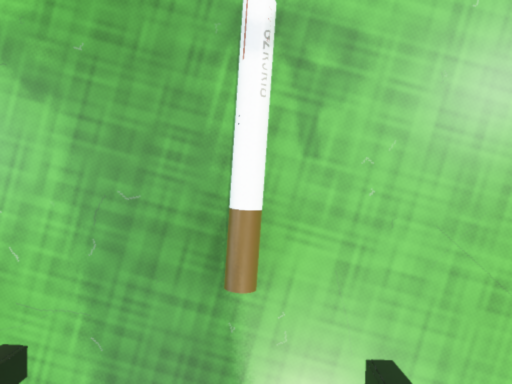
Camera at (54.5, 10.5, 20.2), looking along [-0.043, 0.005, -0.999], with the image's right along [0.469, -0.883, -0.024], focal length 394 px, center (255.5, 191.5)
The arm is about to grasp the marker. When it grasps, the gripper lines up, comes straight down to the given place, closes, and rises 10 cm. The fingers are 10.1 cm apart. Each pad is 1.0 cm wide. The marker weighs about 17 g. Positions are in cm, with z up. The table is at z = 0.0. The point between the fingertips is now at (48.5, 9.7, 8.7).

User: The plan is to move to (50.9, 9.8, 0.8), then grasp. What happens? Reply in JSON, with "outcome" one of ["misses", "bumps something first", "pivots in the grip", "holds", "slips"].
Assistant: {"outcome": "holds"}

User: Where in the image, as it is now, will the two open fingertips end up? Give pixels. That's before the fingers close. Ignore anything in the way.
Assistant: (142, 244) and (345, 251)

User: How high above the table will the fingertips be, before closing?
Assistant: 0.8 cm

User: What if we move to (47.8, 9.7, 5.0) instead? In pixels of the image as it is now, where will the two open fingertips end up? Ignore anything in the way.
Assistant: (76, 333) and (332, 343)
